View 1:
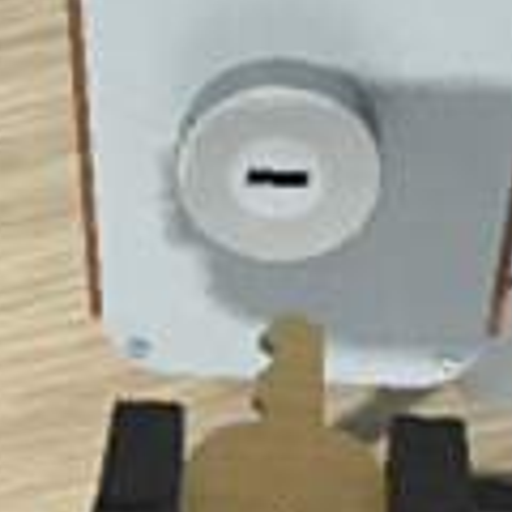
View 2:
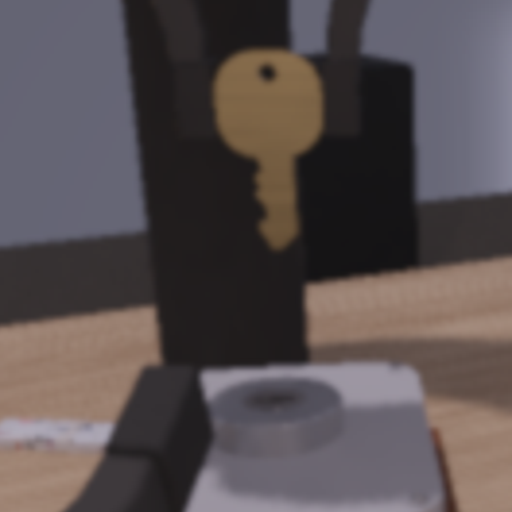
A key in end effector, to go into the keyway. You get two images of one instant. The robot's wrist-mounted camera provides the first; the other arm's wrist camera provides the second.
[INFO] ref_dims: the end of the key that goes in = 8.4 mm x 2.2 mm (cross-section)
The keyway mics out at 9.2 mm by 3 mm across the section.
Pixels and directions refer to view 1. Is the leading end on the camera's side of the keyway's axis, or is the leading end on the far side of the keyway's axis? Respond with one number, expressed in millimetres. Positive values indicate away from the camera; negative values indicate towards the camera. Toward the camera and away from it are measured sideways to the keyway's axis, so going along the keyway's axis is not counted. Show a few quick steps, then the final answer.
View 1: leading end at (290, 319), keyway at (277, 178)
View 2: leading end at (278, 246), keyway at (274, 399)
Let g be the gap along the axis, d the offset away from view 1's camera, and s the offset to the right in view 1
s ≈ 3.1 mm
In view 1 it looks 17.6 mm out along the axis: 0.55 g + 0.84 d - 0.01 s = 17.6
In view 2 it looks 34.2 mm out along the axis: 0.93 g - 0.37 d - 0.03 s = 34.2
Solving: g = 35.9 mm, d = -2.5 mm
Answer: -2.5

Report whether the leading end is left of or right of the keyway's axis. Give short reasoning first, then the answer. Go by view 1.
Leading end at (290, 319), keyway at (277, 178)
Gap along the axis ≈ 36.0 mm
Pushed straight in, it lands at (299, 165)
Its miss has a component of 21.1 px right
Scale that way ≈ 6.79 px/mm
Offset = 21.1 / 6.79 = 3.1 mm
Answer: right
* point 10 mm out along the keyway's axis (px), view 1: (274, 216)
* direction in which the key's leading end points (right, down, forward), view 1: [0.10, -0.65, 0.75]
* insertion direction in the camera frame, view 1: [0.11, -0.65, 0.75]
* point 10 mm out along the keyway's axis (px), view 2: (271, 359)
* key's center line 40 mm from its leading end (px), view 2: (267, 63)
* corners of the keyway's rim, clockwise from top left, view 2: (254, 398), (294, 396), (294, 400), (253, 403)
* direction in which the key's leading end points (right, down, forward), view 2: [0.00, 0.94, 0.33]
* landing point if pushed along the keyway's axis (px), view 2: (288, 395)
